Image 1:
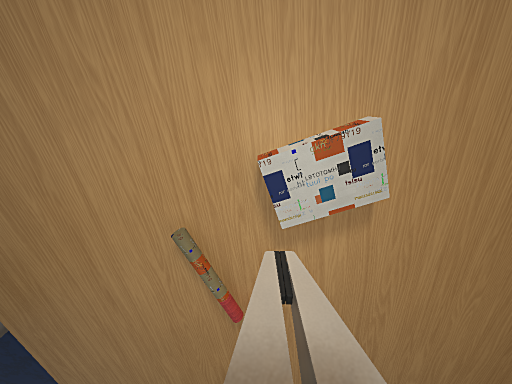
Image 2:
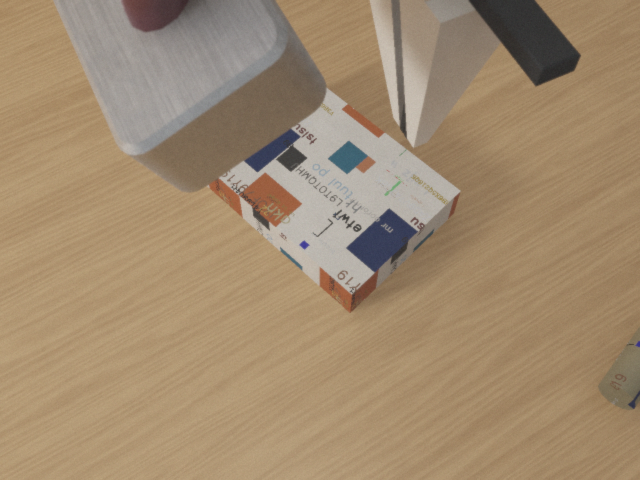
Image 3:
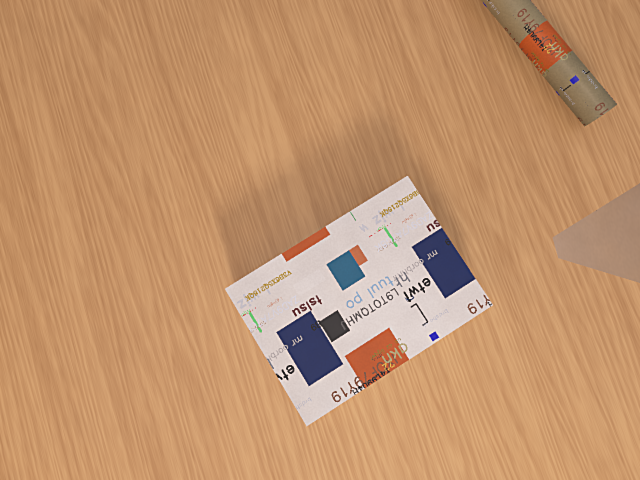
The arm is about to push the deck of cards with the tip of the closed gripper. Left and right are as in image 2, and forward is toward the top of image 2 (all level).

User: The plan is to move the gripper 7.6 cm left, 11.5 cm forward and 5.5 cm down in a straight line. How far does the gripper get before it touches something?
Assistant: All the way
